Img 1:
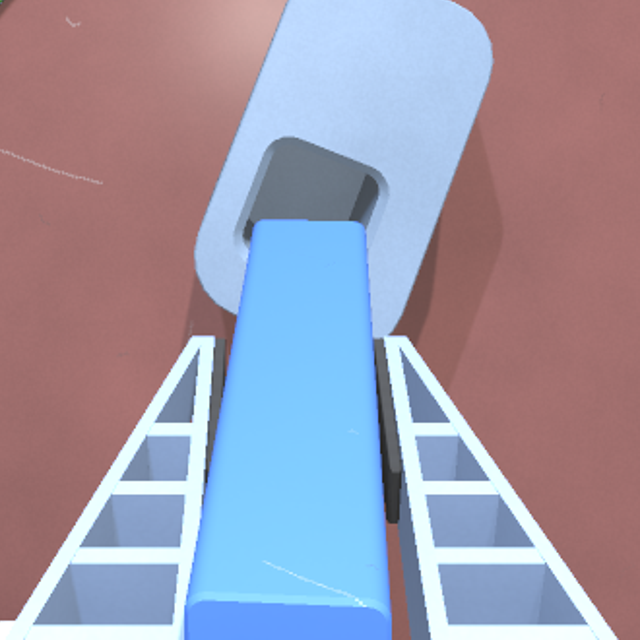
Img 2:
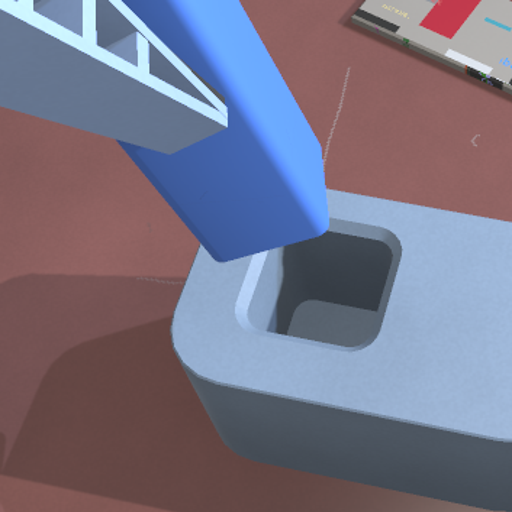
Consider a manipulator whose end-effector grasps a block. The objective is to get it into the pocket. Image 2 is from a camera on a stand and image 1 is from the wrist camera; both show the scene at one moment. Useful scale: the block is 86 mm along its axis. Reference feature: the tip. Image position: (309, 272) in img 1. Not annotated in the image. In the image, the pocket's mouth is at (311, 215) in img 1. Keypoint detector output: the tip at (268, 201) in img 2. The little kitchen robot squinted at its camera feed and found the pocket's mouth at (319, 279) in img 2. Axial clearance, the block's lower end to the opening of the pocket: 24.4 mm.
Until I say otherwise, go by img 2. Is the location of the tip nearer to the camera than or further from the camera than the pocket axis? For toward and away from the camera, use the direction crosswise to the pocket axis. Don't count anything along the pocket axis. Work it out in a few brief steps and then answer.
Tip at (268, 201), pocket at (319, 279)
Gap along the axis ≈ 24.4 mm
Pushed straight in, it lands at (289, 277)
Its miss has a component of 9.2 px further from the camera
Scale that way ≈ 4.6 px/mm
Offset = 9.2 / 4.6 = 2.0 mm
Answer: Further
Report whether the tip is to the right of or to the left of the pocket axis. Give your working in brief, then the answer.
Tip at (268, 201), pocket at (319, 279)
Gap along the axis ≈ 24.4 mm
Pushed straight in, it lands at (289, 277)
Its miss has a component of 28.6 px to the left
Scale that way ≈ 5.44 px/mm
Offset = 28.6 / 5.44 = 5.3 mm
Answer: Left
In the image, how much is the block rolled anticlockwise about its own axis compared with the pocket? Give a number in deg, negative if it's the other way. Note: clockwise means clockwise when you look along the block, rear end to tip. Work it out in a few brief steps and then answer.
Across its tip, its midline runs from (214, 217) to (323, 186)
Matched to the pocket, that would run from (217, 199) to (321, 204)
So it's rolled about 21° anticlockwise
Answer: 21
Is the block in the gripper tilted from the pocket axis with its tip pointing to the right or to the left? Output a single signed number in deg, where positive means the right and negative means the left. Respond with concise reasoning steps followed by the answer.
Tip at (268, 201)
30 mm back along its center line: (185, 79)
If it were straight, that would be at (234, 79)
The difference has a component of 48.0 px to the left
At about 7.2 px/mm, that's 48.0 / 7.2 = 6.7 mm
Its rear end leans asin(6.7 / 30) = 13° that way, so its tip points to the right
Answer: 13
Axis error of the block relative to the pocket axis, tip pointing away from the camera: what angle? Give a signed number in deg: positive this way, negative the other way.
-5
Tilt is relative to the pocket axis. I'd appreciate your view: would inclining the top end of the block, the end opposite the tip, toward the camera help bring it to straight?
Yes
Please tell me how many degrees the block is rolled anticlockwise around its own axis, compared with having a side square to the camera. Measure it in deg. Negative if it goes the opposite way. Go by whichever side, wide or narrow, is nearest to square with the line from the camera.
-23
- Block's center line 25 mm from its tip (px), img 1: (305, 348)
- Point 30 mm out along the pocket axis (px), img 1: (318, 248)
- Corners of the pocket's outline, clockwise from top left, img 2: (277, 216), (396, 238), (365, 346), (239, 321)
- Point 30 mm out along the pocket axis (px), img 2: (297, 184)
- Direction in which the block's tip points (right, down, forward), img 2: [0.24, 0.46, 0.86]
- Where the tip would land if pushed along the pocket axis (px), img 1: (304, 242)
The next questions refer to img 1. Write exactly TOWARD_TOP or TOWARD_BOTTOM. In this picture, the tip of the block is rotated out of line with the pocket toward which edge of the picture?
TOWARD_TOP
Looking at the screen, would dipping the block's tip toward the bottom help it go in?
Yes
